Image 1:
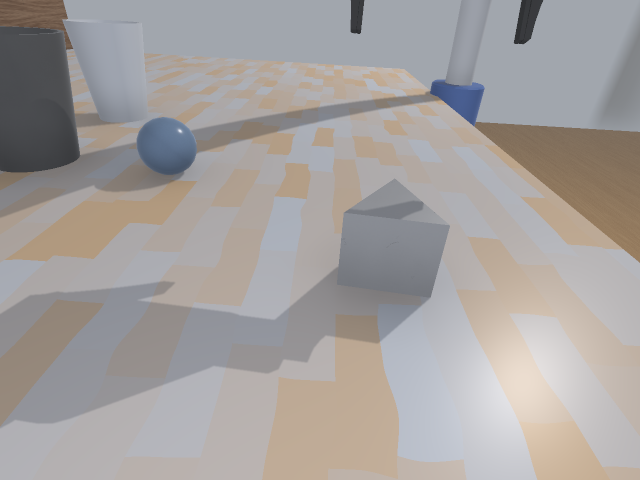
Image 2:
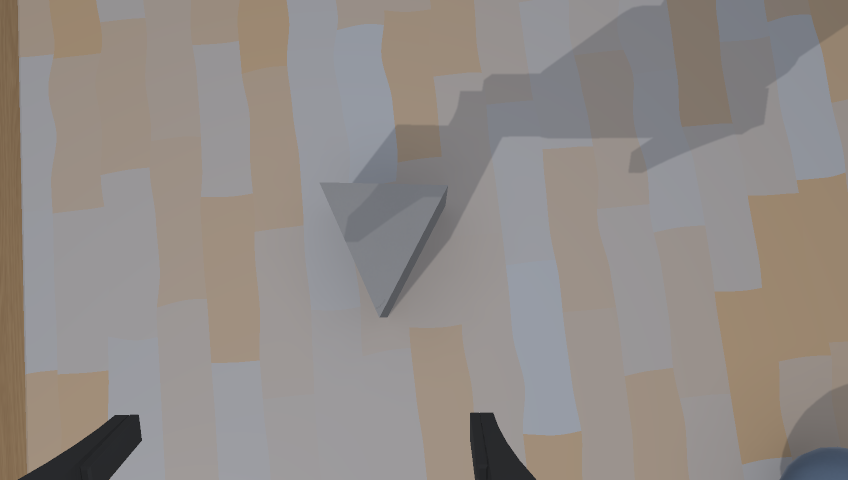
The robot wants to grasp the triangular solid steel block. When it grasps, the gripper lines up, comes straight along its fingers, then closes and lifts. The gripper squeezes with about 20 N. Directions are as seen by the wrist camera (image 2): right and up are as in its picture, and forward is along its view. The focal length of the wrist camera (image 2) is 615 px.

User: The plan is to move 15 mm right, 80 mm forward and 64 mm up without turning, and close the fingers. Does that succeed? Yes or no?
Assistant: Yes
